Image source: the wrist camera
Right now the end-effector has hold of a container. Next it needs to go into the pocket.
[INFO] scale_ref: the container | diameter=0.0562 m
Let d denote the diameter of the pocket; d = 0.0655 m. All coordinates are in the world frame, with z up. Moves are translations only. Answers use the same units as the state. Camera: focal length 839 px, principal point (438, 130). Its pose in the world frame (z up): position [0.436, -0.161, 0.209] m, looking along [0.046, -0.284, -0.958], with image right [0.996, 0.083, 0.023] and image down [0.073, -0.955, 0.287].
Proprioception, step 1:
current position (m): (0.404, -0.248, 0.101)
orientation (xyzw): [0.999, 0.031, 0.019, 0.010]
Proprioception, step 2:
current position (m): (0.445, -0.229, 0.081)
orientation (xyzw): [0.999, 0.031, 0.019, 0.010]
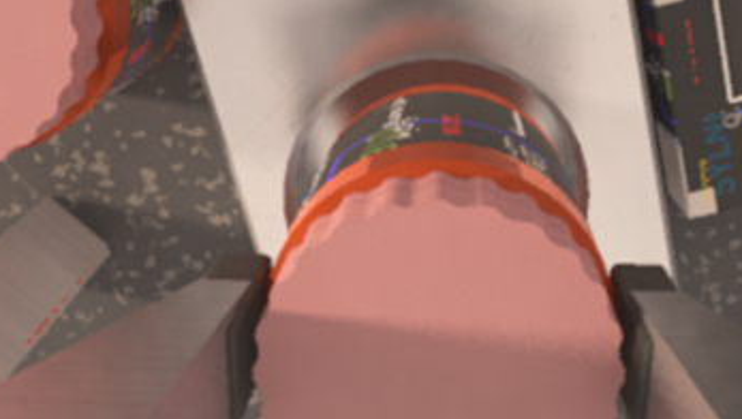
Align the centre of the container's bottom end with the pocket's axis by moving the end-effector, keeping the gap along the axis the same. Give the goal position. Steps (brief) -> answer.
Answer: Now at (0.445, -0.229, 0.081)
Move by (-0.001, -0.001, 0.000)
x: 0.445 - 0.001 = 0.444
y: -0.229 - 0.001 = -0.230
z: 0.081 + 0.000 = 0.081
Answer: (0.444, -0.230, 0.081)

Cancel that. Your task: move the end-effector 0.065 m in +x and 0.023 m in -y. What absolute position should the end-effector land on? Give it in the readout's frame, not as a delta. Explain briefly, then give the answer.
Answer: Now at (0.445, -0.229, 0.081)
Move by (0.065, -0.023, 0.000)
x: 0.445 + 0.065 = 0.510
y: -0.229 - 0.023 = -0.252
z: 0.081 + 0.000 = 0.081
Answer: (0.510, -0.252, 0.081)

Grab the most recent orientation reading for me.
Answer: [0.999, 0.031, 0.019, 0.010]

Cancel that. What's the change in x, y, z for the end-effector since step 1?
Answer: (0.041, 0.019, -0.020)
